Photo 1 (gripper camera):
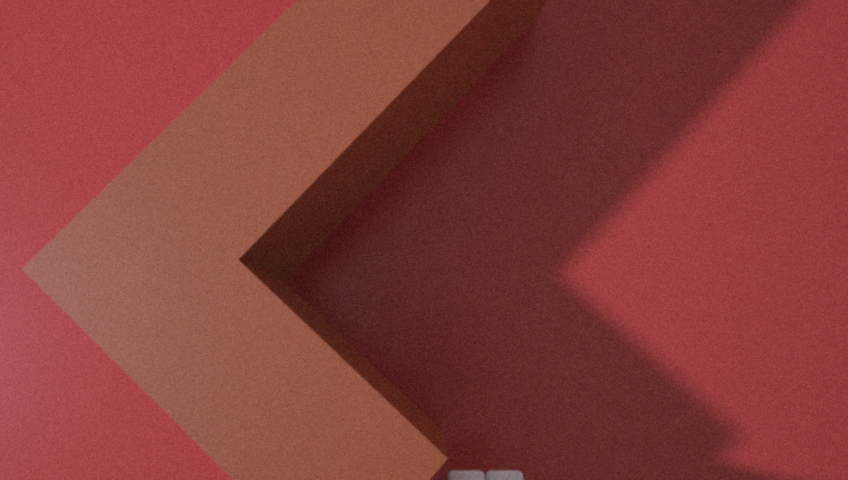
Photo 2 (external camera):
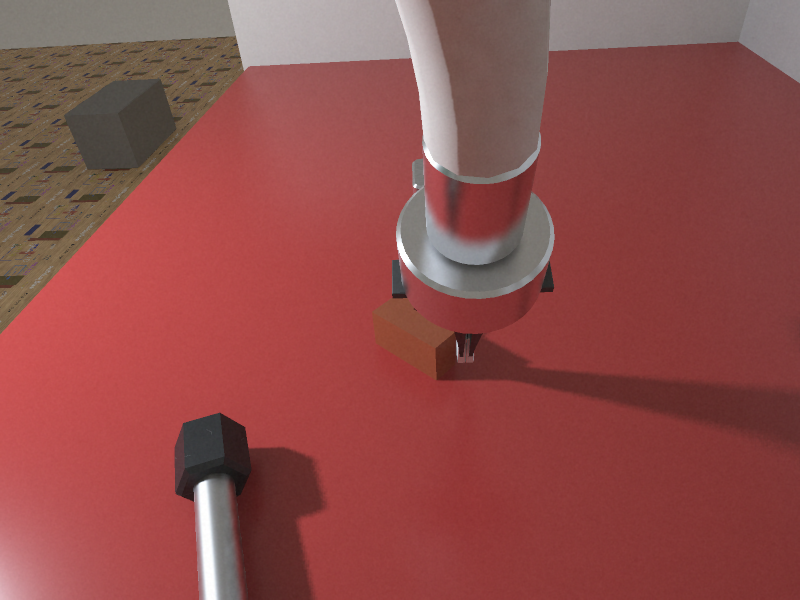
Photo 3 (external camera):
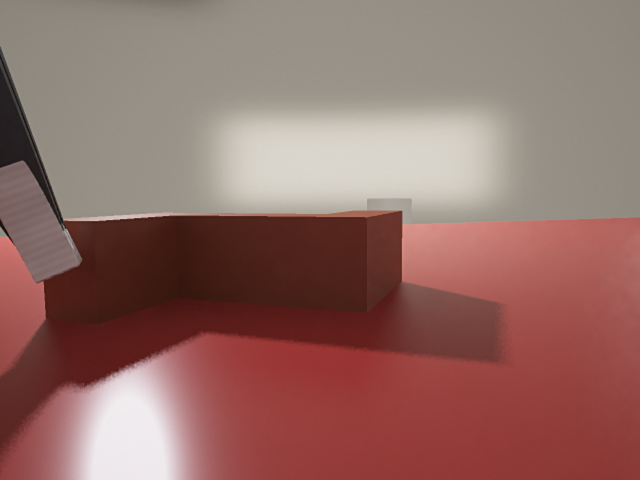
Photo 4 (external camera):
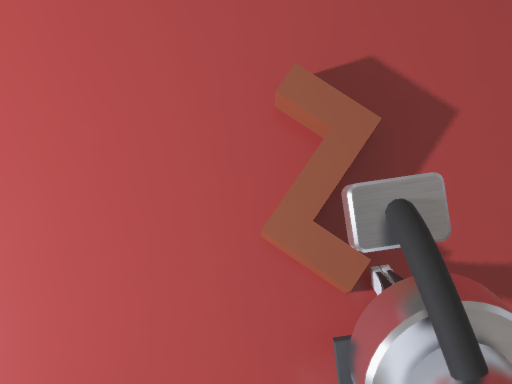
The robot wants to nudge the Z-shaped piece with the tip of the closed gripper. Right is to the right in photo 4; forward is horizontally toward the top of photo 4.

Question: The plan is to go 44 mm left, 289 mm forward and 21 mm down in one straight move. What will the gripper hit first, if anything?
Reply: The Z-shaped piece
